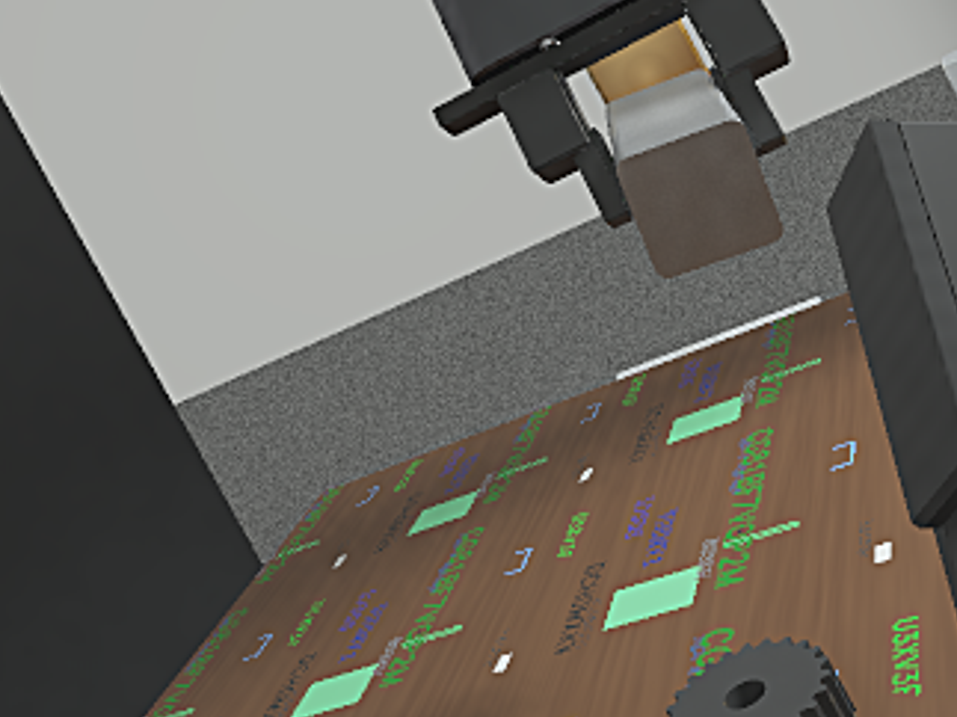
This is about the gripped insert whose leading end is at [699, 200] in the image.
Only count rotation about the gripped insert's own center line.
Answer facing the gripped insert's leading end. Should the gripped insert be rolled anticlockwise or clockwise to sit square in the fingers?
Anticlockwise

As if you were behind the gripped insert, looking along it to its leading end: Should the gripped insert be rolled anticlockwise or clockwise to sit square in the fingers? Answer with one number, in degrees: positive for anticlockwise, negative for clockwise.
-7.1
